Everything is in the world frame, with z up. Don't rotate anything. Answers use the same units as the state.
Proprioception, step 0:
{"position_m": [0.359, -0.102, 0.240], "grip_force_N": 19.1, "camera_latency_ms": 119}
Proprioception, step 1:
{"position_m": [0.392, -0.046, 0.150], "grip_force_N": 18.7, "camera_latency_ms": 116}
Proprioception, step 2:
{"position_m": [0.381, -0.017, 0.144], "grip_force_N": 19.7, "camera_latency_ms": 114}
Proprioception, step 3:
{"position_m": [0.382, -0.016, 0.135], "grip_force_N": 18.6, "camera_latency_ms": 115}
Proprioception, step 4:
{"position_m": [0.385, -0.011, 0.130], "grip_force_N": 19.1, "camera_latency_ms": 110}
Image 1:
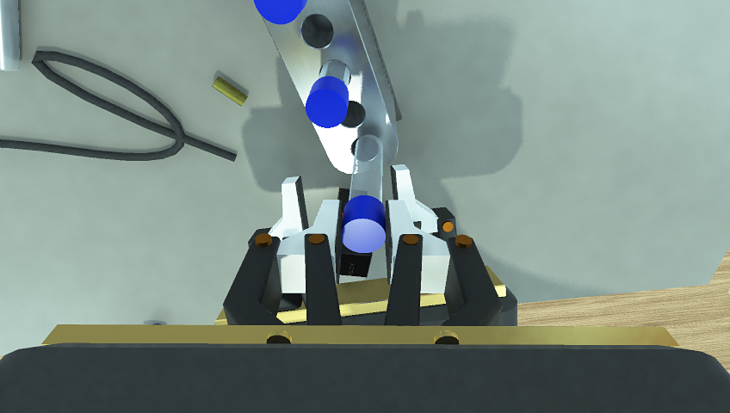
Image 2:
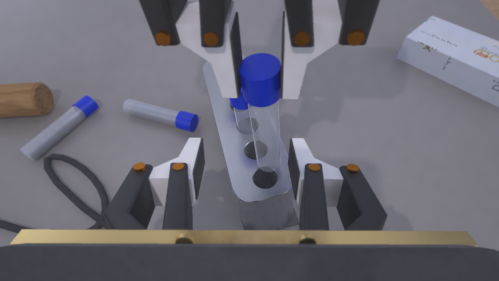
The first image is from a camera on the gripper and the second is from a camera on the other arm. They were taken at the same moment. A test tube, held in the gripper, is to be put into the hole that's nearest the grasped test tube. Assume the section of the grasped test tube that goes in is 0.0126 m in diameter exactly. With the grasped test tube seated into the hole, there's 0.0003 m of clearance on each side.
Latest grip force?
19.1 N
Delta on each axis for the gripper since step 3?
[0.003, 0.005, -0.005]
